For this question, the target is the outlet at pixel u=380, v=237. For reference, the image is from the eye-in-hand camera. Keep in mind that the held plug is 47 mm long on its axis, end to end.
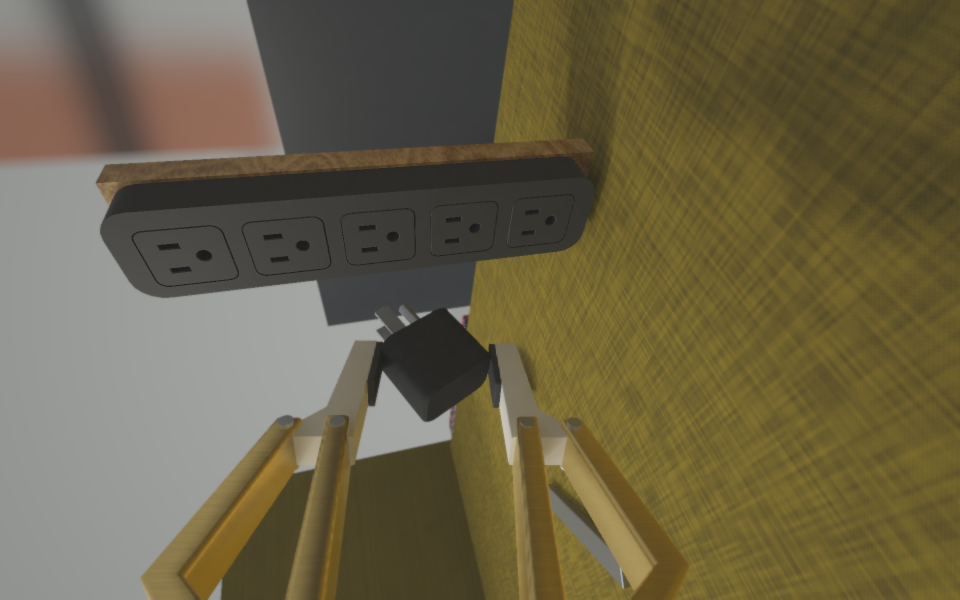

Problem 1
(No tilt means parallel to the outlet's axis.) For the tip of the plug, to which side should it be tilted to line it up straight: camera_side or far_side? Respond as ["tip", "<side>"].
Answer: ["tip", "far_side"]

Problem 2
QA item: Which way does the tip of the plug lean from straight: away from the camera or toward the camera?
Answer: The tip leans 7° toward the camera.

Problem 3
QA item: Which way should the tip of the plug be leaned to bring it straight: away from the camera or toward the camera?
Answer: The tip should be leaned 7° away from the camera.

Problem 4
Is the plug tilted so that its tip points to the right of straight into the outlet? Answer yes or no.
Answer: no

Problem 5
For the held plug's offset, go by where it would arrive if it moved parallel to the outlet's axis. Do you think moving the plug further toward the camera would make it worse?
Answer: No

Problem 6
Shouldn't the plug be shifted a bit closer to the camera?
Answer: Yes

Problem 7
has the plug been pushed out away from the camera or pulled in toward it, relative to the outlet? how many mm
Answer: pushed out away from the camera, 14.8 mm
